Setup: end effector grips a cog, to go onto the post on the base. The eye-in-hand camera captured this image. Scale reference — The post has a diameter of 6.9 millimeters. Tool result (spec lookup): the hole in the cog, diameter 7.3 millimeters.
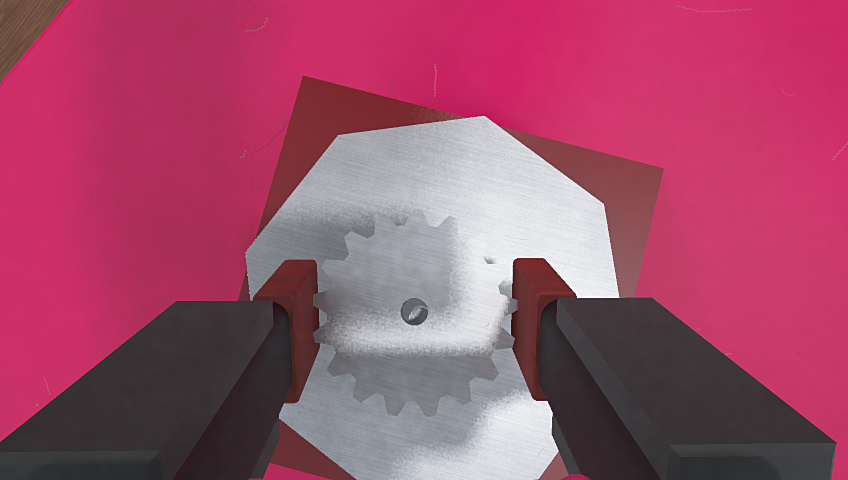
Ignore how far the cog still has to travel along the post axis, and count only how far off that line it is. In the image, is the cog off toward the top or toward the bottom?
Top

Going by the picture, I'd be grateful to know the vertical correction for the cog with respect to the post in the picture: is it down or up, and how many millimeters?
Down, 2.6 mm

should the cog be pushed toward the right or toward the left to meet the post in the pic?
toward the right
